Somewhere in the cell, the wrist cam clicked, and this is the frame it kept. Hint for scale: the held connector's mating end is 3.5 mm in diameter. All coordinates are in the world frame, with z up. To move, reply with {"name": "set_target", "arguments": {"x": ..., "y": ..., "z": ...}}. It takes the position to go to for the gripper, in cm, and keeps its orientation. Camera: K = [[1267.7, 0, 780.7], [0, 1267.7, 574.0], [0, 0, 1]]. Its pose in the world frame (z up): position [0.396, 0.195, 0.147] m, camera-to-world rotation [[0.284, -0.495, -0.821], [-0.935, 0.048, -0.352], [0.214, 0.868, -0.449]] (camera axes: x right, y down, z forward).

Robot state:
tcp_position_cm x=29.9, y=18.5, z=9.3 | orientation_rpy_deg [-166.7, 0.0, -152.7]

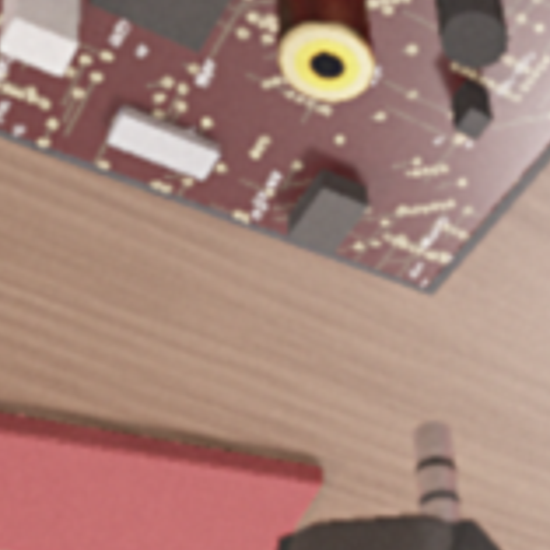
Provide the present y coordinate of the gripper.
18.5 cm
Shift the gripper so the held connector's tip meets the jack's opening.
{"name": "set_target", "arguments": {"x": 30.2, "y": 19.2, "z": 5.0}}
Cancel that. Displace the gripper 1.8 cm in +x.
{"name": "set_target", "arguments": {"x": 31.7, "y": 18.5, "z": 9.3}}
